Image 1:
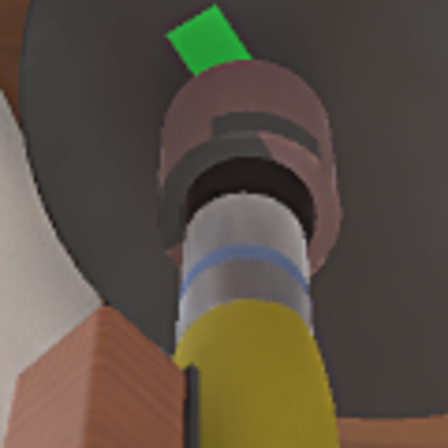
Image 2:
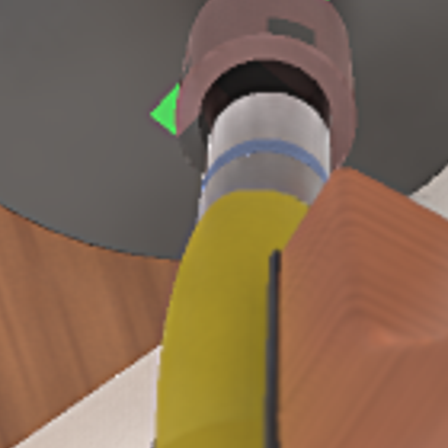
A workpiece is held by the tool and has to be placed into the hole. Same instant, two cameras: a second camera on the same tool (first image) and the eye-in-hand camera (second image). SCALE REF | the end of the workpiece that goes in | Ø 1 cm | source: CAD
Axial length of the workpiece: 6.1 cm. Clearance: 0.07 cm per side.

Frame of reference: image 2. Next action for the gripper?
It's lined up and straight, so push it straight in.
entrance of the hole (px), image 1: (248, 217)
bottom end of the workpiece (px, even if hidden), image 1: (244, 241)
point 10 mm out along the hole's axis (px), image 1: (250, 274)
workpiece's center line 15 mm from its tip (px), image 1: (245, 333)
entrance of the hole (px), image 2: (265, 121)
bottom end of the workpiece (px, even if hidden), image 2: (269, 142)
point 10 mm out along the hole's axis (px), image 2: (263, 171)
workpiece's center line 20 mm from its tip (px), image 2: (263, 262)
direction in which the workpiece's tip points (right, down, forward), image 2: [0.03, -0.32, 0.95]
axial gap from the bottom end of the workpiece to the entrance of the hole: 3.7 mm
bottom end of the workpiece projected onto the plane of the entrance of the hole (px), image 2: (270, 124)
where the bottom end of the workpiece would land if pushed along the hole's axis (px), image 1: (243, 221)
